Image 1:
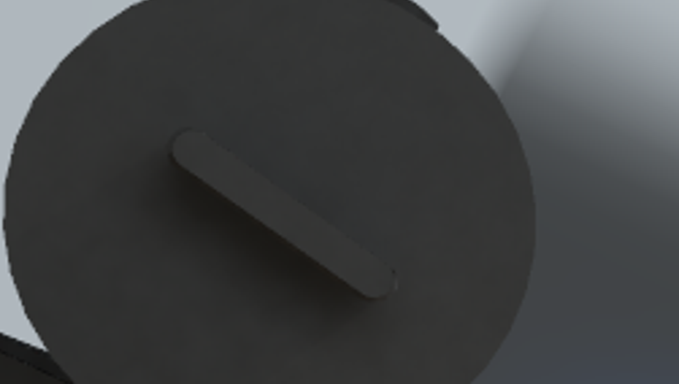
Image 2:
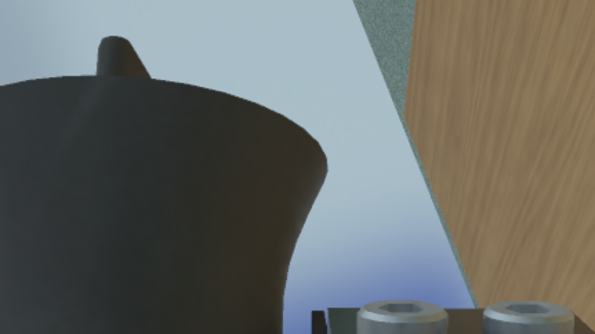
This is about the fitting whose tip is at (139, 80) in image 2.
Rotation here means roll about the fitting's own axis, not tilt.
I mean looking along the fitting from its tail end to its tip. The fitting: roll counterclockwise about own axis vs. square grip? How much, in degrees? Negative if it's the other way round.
9
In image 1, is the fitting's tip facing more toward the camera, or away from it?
toward
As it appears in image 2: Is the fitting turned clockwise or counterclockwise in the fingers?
counterclockwise
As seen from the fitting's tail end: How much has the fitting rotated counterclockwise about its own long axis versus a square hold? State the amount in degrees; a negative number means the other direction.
9
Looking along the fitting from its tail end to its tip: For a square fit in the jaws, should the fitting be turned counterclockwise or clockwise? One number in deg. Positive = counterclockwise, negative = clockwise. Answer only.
-9
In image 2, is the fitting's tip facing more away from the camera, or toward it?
away
